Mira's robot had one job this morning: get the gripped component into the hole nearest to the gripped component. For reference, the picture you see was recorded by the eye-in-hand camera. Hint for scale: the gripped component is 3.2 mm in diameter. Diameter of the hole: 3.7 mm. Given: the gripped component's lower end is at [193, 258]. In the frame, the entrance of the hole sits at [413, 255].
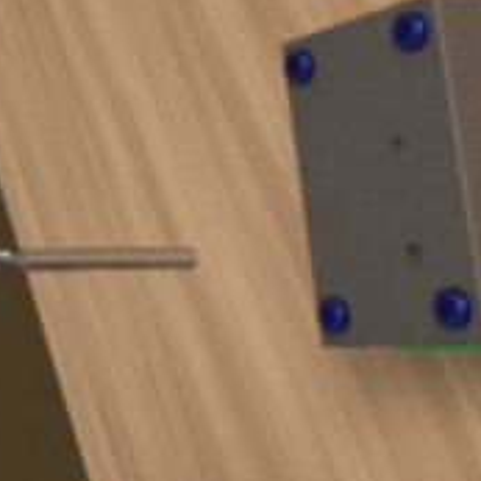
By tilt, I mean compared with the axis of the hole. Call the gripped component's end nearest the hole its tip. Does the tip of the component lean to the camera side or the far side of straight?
It leans to the camera side, by 8°.
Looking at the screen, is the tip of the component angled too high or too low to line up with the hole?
Too low
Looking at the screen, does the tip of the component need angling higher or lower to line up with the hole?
Higher
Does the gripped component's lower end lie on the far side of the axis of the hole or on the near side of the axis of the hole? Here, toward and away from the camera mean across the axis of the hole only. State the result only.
near side
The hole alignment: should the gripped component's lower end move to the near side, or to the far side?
far side
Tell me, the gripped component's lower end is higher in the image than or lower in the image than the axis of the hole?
higher
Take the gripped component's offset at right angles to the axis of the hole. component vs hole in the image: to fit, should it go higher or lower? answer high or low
low
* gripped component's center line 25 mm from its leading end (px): [33, 259]
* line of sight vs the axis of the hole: 47 degrees
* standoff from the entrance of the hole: 43.6 mm
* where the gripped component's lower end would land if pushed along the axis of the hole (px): [425, 243]
